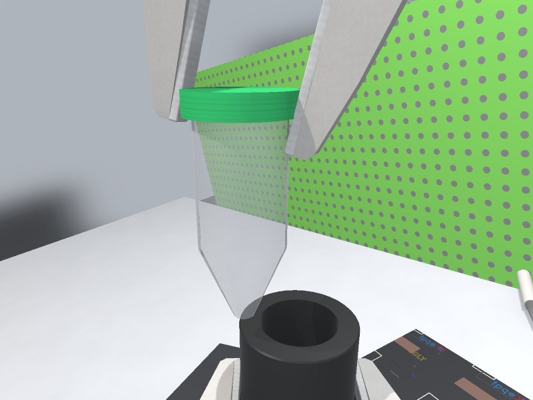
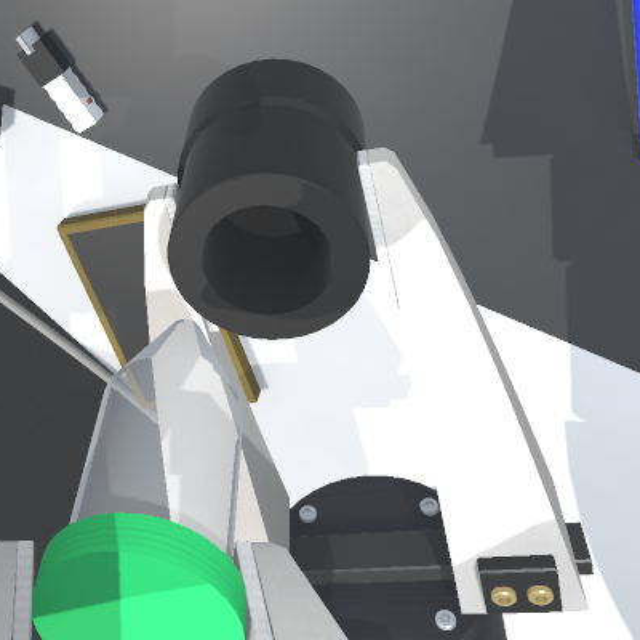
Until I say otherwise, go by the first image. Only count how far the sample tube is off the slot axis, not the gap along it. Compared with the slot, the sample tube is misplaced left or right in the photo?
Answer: Left

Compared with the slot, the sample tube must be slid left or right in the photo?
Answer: Right

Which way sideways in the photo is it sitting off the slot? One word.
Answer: left

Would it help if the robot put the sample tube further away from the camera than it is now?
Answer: Yes

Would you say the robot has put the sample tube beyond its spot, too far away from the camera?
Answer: No

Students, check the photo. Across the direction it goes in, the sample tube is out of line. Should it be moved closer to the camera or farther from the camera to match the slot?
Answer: Farther
